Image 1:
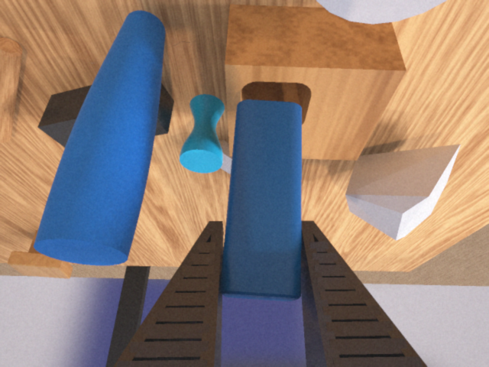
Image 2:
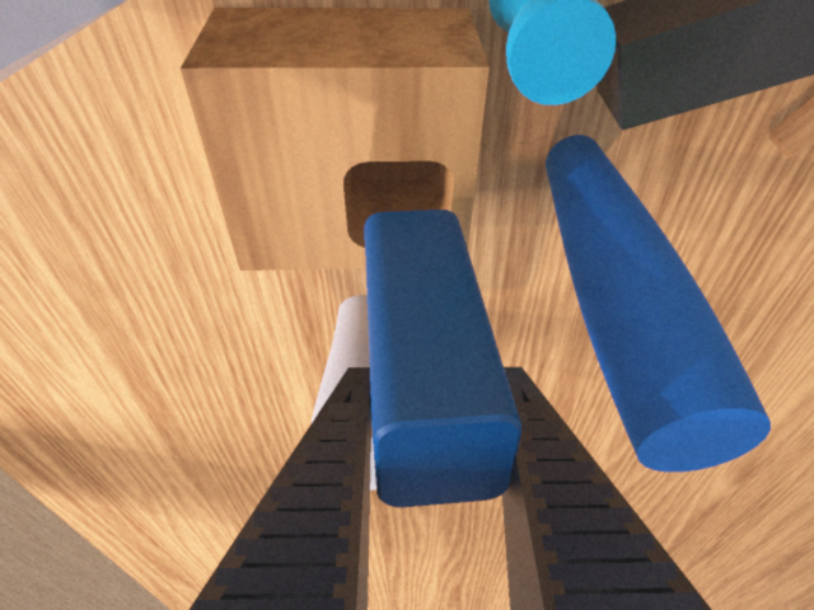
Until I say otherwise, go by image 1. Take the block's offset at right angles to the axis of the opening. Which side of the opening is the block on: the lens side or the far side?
the lens side
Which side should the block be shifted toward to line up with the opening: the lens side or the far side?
the far side
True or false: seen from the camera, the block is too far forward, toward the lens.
True
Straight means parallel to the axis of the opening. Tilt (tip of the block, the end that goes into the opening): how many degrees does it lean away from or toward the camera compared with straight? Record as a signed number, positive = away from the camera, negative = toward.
-7°
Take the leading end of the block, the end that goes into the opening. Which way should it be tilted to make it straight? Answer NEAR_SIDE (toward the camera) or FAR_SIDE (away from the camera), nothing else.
FAR_SIDE
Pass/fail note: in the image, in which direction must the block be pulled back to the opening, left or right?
Right
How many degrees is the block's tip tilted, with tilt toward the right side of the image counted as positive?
3°
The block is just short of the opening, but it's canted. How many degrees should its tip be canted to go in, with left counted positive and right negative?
+3°
